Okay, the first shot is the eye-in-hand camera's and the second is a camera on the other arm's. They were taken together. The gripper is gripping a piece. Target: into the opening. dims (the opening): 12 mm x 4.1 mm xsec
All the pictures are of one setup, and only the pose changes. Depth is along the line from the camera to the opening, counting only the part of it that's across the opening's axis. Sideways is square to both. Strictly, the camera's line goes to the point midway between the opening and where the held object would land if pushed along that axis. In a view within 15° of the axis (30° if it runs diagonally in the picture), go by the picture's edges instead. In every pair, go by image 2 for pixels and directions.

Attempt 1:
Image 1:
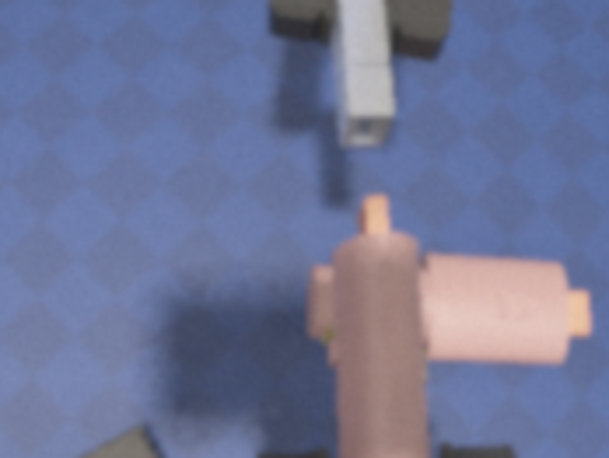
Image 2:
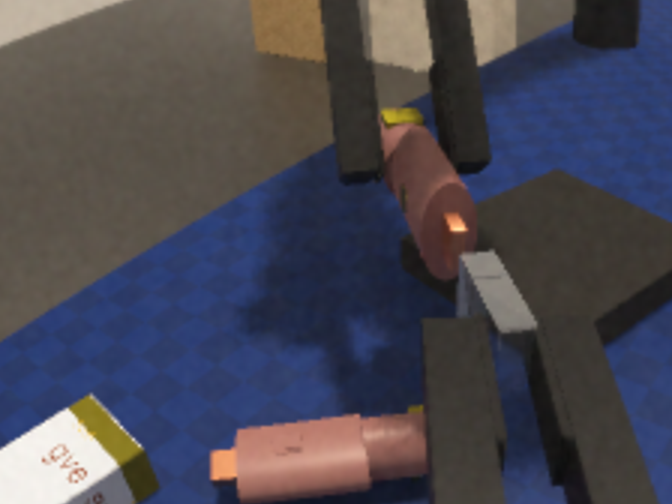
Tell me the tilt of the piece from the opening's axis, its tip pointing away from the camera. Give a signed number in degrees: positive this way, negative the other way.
0
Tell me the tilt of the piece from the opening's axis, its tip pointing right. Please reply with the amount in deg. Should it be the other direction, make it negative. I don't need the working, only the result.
0
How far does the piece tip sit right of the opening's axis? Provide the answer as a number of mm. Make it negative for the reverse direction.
0.0
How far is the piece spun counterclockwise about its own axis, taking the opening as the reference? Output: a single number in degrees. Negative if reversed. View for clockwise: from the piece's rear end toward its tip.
0
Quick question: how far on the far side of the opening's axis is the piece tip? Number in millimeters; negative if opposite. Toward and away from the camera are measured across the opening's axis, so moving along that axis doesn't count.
0.0
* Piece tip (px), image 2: (458, 250)
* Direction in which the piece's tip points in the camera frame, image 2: [0.19, 0.55, -0.81]

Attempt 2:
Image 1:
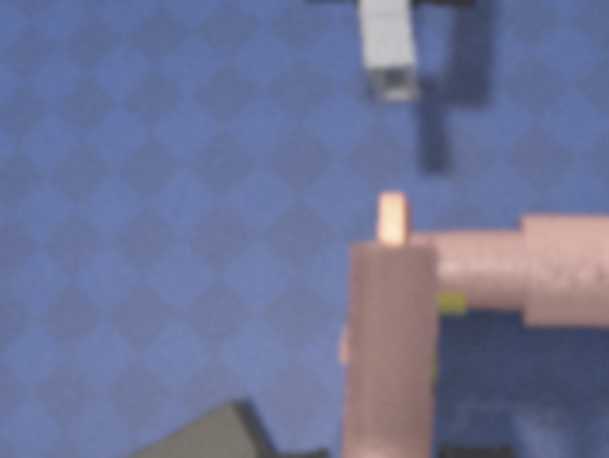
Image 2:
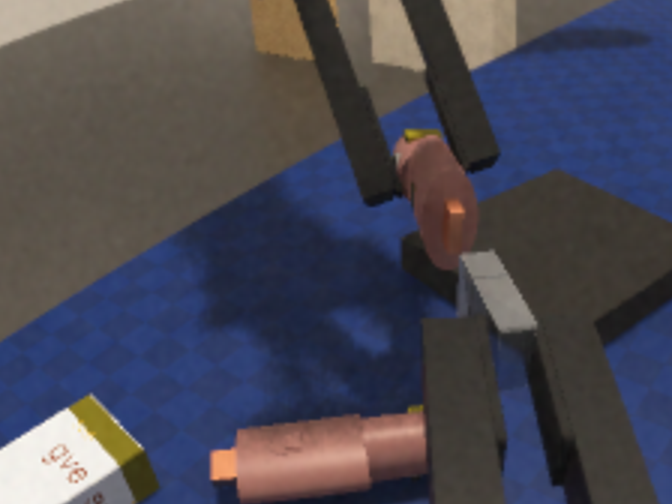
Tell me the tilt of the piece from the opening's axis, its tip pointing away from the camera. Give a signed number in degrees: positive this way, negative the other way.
-11
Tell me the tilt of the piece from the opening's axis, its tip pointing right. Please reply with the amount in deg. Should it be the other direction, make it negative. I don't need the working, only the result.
-1
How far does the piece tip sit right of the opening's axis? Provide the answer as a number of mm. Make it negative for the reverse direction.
+1.4
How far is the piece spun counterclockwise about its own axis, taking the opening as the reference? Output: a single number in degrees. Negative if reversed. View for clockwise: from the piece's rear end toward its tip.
+2
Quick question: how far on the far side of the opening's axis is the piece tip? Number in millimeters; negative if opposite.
-0.3
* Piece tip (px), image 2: (455, 232)
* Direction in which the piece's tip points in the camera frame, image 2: [0.08, 0.42, -0.90]
